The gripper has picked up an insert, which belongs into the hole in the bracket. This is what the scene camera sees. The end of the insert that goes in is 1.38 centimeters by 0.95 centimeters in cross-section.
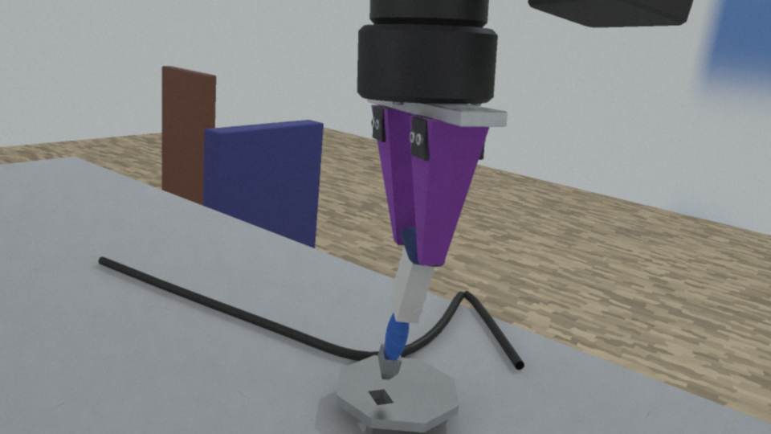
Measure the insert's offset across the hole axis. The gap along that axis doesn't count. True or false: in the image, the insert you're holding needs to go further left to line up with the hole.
True
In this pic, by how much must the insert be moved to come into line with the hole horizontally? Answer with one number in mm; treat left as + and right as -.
+0.9 mm
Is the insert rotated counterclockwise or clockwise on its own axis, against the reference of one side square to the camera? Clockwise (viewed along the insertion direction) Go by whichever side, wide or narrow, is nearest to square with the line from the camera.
Counterclockwise
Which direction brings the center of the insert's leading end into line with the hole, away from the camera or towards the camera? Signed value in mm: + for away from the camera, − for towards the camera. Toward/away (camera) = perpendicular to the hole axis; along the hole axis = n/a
-3.1
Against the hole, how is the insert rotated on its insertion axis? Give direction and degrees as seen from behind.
Clockwise 13°
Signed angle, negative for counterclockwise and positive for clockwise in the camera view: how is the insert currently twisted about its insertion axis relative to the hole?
13°
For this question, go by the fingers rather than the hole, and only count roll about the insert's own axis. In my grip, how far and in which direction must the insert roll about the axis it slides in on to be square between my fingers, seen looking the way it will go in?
6° counterclockwise
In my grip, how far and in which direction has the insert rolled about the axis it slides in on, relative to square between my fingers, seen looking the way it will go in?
6° clockwise
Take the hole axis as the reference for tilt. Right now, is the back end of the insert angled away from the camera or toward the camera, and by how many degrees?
Toward the camera, 7 degrees
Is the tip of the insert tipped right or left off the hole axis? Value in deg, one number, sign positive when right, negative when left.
-8
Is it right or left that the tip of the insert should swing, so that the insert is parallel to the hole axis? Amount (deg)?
Right, 8°
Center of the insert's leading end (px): [384, 375]
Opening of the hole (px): [380, 397]
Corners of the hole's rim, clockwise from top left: [367, 391], [384, 389], [394, 402], [377, 405]
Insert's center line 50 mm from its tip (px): [406, 299]
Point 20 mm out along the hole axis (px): [384, 364]
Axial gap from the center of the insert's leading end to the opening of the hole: 11.4 mm
